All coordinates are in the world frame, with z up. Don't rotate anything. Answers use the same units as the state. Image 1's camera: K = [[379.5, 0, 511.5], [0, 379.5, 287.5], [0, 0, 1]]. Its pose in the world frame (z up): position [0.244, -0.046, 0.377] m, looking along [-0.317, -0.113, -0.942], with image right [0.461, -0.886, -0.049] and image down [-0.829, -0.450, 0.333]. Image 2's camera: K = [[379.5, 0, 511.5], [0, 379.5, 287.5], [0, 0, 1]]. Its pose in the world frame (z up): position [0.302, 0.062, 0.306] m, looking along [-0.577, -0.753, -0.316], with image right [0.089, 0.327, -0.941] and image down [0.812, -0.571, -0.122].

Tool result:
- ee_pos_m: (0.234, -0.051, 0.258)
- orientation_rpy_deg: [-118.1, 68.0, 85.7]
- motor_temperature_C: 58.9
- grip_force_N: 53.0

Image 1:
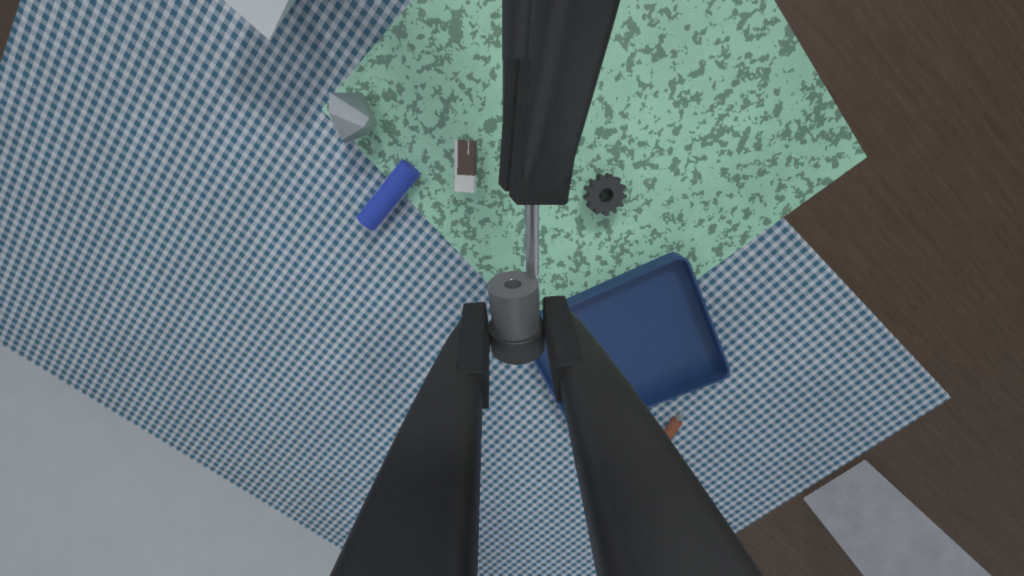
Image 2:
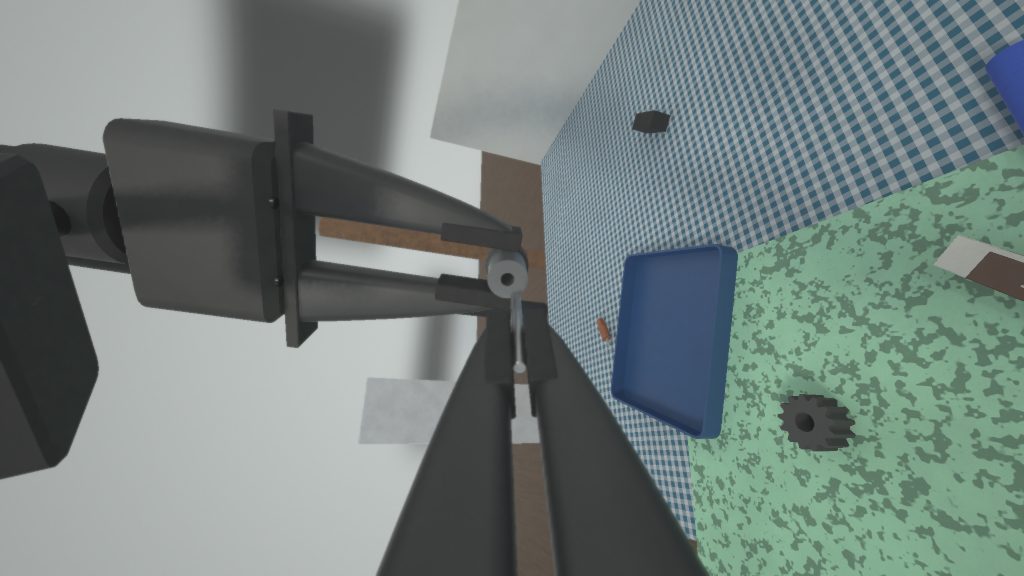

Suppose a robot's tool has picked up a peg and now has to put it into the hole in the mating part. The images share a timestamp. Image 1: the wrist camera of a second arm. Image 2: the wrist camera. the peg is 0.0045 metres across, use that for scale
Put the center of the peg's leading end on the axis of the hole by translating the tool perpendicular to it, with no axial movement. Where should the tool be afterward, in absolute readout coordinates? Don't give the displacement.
(0.230, -0.046, 0.263)

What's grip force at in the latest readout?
53.0 N
